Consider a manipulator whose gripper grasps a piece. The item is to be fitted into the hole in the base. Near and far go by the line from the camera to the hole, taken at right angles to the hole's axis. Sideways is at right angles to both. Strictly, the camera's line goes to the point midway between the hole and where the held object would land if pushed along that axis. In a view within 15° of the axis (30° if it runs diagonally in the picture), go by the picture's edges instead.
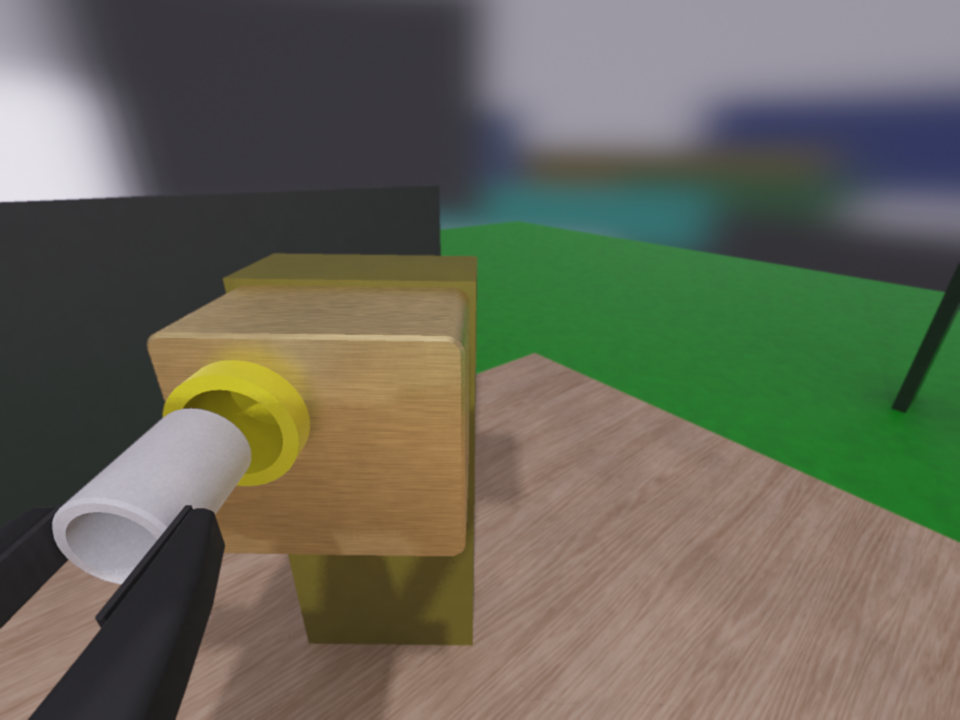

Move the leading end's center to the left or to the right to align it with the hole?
right

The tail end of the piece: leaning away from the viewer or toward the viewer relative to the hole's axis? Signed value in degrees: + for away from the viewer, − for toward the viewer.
1

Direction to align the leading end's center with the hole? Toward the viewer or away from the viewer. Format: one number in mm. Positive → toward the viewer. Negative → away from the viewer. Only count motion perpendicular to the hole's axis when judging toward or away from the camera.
0
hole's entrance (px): (231,433)
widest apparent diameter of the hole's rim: 108 px
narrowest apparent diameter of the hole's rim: 78 px
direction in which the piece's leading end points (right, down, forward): [0.00, -0.44, 0.90]
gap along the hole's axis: 9 mm
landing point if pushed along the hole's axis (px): (223,427)
